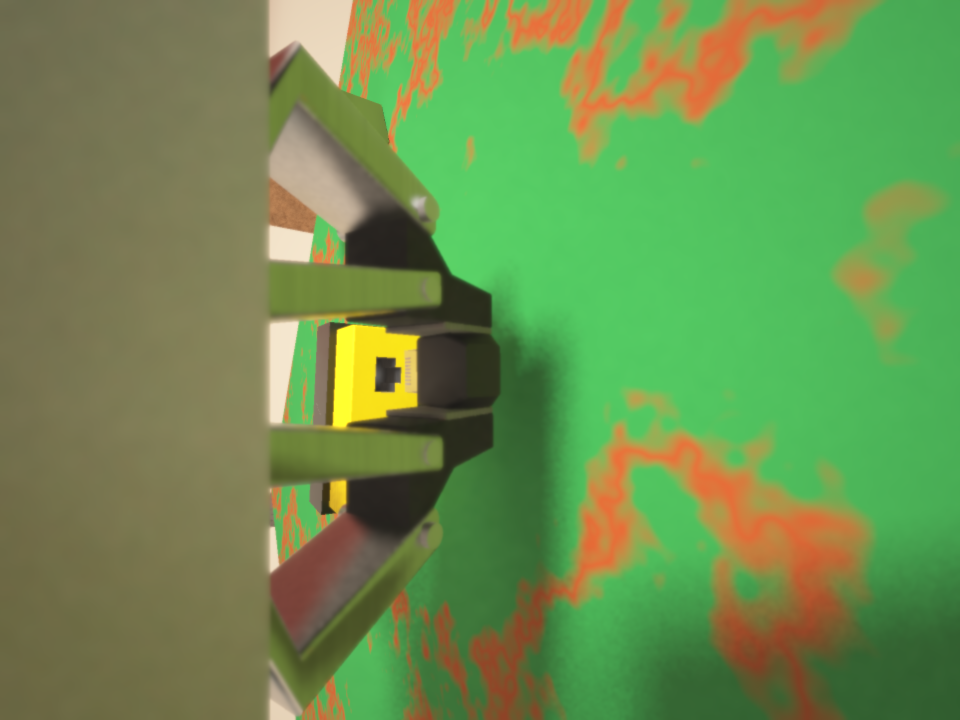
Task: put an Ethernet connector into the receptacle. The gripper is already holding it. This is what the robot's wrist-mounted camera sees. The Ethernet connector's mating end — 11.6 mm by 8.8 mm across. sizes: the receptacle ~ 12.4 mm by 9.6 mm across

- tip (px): (415, 371)
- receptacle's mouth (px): (385, 374)
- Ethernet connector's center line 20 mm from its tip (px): (448, 370)
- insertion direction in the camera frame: [-0.53, 0.03, 0.85]
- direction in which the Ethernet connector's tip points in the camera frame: [-0.54, 0.03, 0.84]
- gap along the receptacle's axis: 34 mm
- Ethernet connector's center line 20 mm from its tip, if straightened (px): (448, 370)
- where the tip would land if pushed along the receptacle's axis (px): (375, 371)
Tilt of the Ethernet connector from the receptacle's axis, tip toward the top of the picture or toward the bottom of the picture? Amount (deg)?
0.1 degrees up
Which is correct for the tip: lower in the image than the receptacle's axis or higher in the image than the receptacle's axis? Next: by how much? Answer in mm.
1 mm higher
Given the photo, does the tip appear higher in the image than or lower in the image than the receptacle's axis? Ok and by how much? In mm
1 mm higher
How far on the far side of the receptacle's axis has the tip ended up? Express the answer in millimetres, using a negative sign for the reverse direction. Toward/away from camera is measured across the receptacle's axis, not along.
-4
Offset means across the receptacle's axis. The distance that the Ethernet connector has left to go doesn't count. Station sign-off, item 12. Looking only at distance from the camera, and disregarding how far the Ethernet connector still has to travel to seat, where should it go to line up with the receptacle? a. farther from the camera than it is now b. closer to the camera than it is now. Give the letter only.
a
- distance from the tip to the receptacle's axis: 4 mm
